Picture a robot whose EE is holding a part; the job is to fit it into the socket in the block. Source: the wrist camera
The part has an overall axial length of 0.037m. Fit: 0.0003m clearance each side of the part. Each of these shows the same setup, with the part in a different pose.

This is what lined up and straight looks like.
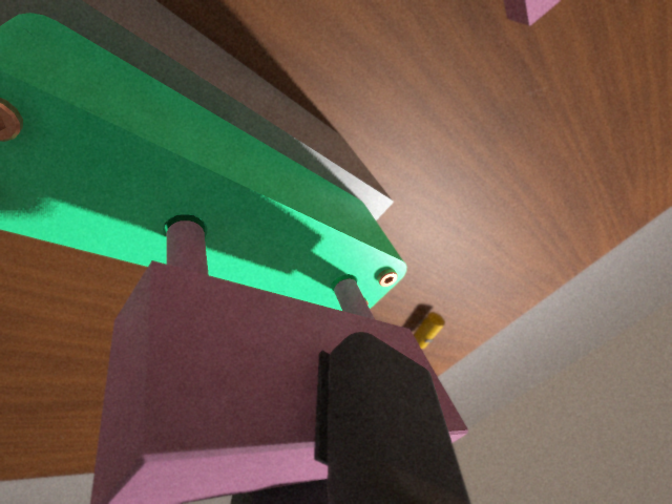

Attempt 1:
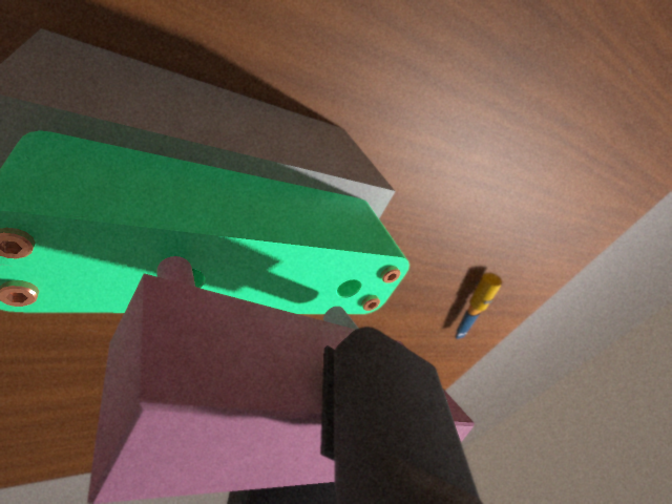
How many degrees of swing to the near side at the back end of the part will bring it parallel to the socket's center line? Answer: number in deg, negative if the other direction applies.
-14
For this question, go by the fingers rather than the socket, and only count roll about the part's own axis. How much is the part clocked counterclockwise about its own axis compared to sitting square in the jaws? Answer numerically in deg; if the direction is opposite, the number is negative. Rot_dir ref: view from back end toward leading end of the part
2

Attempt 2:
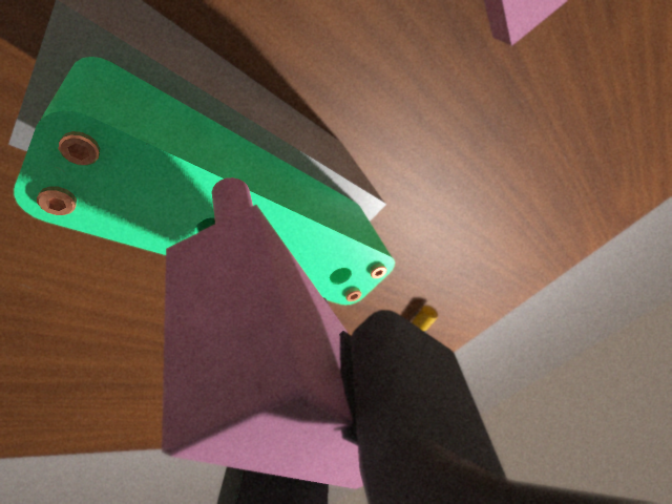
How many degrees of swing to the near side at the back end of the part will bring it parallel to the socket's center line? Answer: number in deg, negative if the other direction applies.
1
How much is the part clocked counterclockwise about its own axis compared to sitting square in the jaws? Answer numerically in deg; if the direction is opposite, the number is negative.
-29

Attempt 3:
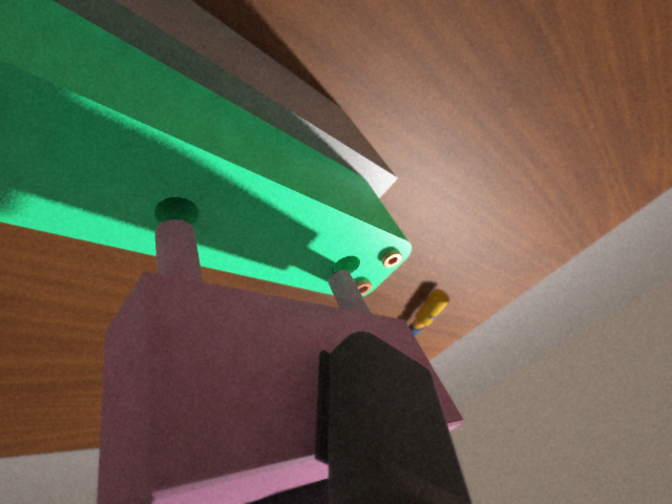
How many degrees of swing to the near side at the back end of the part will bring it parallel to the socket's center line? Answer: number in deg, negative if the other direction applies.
1
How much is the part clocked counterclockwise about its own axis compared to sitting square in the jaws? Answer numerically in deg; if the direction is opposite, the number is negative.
0

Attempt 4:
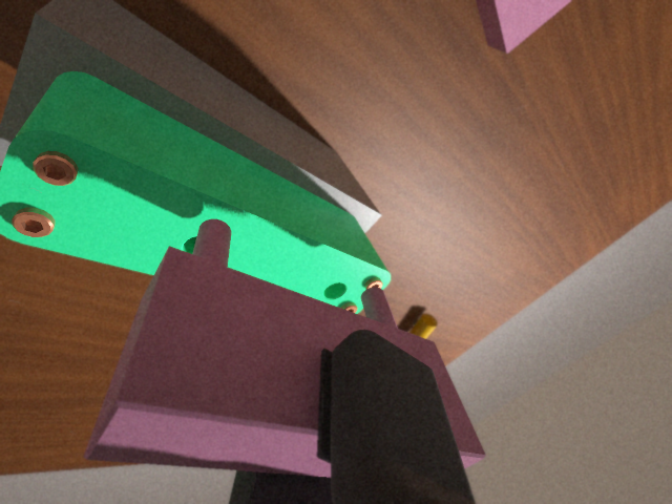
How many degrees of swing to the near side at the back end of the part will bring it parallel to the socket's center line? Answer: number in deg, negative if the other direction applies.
-6
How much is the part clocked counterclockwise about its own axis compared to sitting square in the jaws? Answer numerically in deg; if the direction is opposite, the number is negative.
4

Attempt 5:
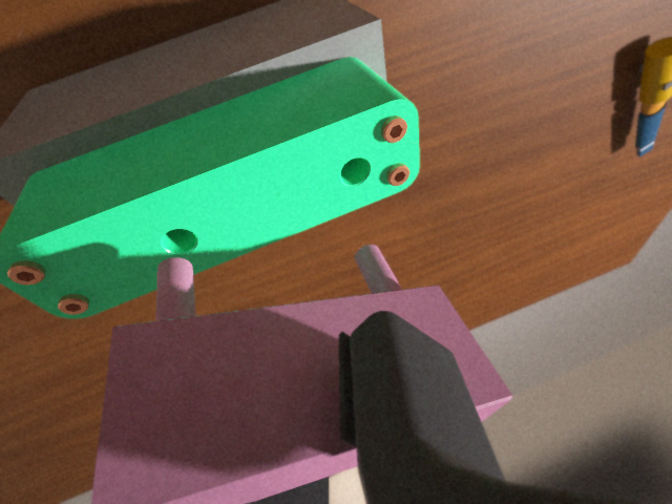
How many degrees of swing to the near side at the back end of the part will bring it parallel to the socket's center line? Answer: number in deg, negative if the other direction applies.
1
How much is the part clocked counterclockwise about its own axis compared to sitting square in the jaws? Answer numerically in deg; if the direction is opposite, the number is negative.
28

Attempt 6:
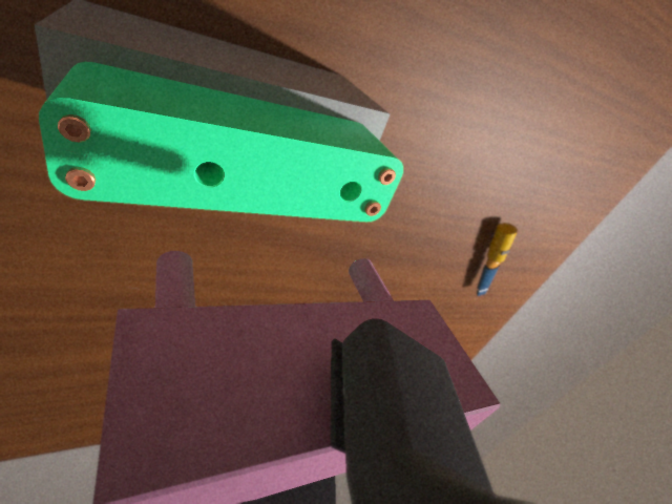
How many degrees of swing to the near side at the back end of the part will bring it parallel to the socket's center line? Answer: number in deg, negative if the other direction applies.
2
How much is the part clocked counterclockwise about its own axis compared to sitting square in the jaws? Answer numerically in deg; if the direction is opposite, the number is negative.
20

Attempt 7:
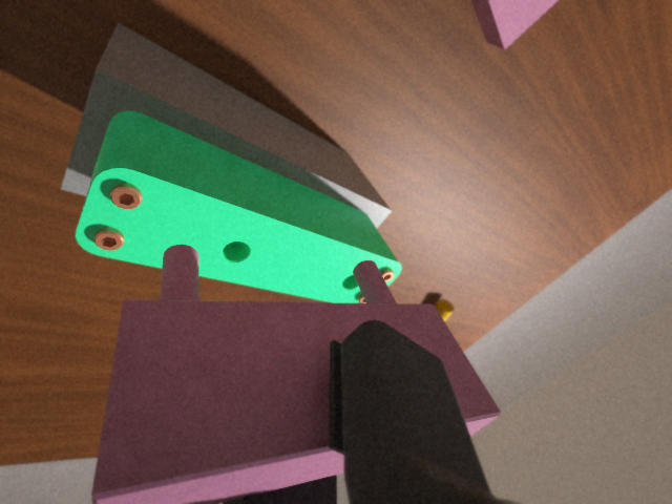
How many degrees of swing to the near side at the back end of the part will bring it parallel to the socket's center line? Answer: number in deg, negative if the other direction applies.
0
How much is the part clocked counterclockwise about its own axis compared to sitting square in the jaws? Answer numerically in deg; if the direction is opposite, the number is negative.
19
